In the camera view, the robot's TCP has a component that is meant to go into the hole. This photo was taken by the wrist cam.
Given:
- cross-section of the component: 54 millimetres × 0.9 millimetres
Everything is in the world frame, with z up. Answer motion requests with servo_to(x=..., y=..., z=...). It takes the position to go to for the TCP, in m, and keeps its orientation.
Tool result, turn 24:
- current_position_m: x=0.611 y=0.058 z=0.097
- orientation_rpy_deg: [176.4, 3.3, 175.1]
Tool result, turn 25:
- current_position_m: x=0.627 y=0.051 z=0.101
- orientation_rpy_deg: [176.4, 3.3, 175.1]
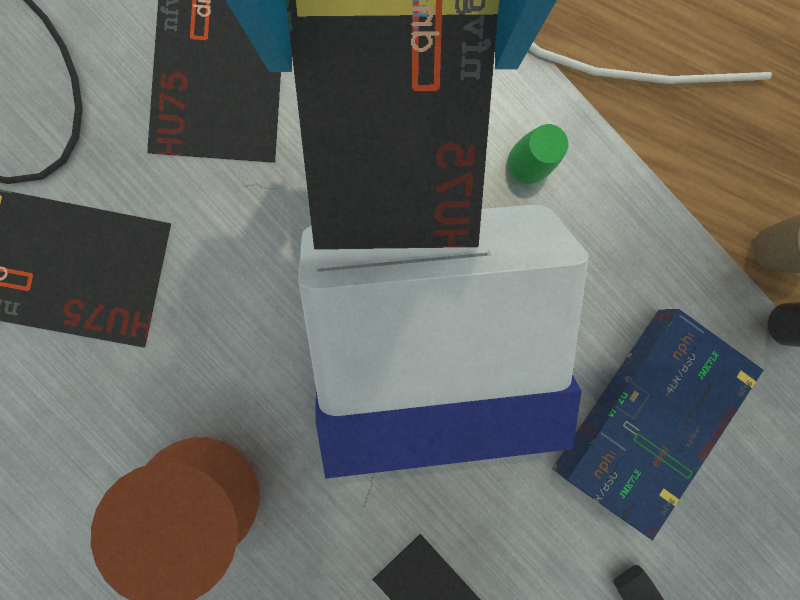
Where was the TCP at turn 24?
x=0.611 y=0.058 z=0.097
